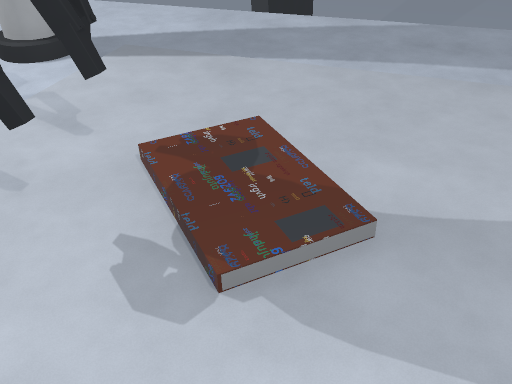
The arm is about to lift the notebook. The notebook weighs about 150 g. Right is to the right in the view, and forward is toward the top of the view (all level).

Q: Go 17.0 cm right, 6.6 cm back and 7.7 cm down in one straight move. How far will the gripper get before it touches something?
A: About 12.1 cm
